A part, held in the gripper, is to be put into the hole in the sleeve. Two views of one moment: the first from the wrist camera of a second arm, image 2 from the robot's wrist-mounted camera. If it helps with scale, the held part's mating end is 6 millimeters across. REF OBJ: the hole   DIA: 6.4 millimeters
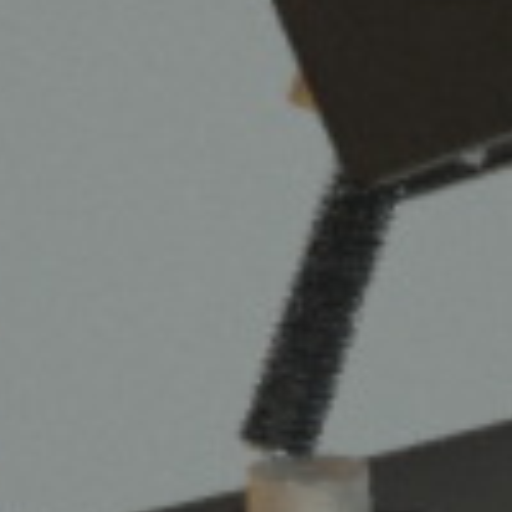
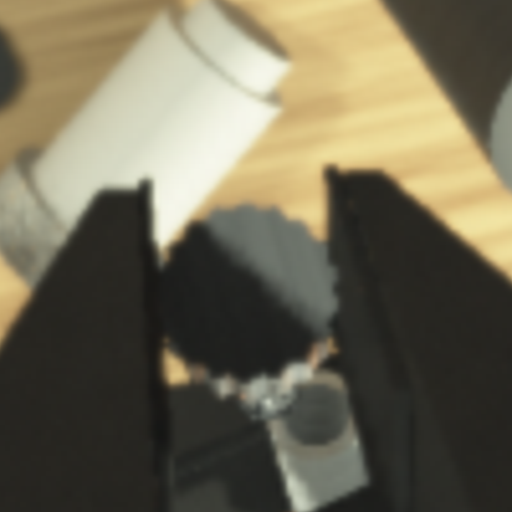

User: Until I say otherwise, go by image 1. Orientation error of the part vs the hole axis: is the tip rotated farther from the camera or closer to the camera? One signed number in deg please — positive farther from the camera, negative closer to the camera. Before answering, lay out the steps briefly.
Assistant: If it were straight, the part would be seen about 75° from end-on
It's seen about 77° from end-on
Its rear end leans 77 - 75 = 2° farther from the camera, so its tip points closer to the camera
=> -2

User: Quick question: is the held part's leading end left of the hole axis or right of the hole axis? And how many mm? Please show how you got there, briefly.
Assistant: Tip at [274, 449], hole at [308, 468]
Gap along the axis ≈ 2.5 mm
Pushed straight in, it lands at [275, 482]
Its miss has a component of 33.1 px left
Scale that way ≈ 13.63 px/mm
Offset = 33.1 / 13.63 = 2.4 mm
=> Left, 2.4 mm

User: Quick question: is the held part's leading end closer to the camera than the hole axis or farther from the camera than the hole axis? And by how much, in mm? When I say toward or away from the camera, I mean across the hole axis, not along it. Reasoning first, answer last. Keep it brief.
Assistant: Image 1: tip at [274, 449], hole at [308, 468]
Image 2: tip at [268, 388], hole at [316, 414]
Let g be the gap along the axis, d the offset away from image 1's camera, and s the offset to the right in image 1
s ≈ -2.4 mm
In image 1 it looks 1.4 mm out along the axis: 0.96 g + 0.27 d = 1.4
In image 2 it looks -3.7 mm across the axis (right is positive): 1.0 d + 0.03 s = -3.7
Solving: g = 2.5 mm, d = -3.6 mm
=> Closer, 3.6 mm

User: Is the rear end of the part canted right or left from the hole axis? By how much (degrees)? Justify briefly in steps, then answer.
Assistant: Tip at [274, 449]
10 mm back along its center line: [319, 319]
If it were straight, that would be at [271, 312]
The difference has a component of 47.4 px right
At about 14.01 px/mm, that's 47.4 / 14.01 = 3.4 mm
Its rear end leans asin(3.4 / 10) = 20° that way, so its tip points left
=> Right, 20°
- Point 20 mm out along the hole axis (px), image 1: [302, 202]
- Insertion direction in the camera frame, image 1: [0.03, 0.99, 0.12]
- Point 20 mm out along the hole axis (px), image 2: [279, 281]
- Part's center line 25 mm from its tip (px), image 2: [249, 305]
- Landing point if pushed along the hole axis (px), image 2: [273, 404]

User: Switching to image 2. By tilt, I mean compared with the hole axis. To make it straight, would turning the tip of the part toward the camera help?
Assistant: Yes

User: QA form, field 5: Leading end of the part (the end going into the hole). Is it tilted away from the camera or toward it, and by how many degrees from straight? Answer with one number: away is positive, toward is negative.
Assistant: 20°

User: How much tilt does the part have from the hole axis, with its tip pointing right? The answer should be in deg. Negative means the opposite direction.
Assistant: -1
